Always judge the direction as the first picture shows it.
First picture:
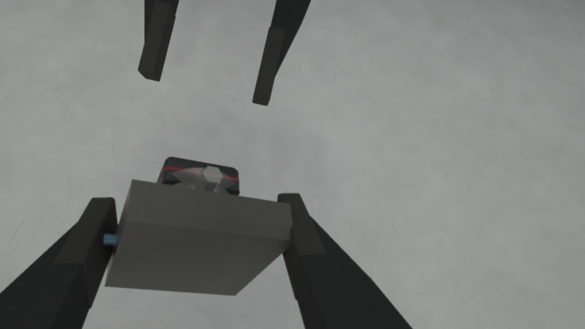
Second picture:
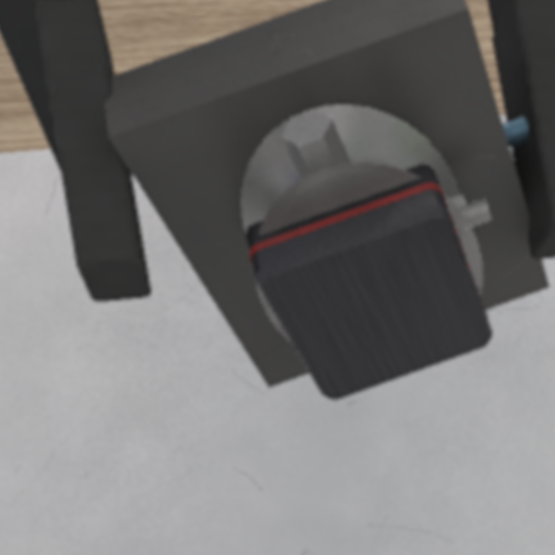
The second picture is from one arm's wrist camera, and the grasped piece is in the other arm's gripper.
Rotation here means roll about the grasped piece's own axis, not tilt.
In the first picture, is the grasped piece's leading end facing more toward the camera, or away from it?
Away
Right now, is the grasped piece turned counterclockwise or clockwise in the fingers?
Clockwise
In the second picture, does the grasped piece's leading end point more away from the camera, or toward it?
Toward
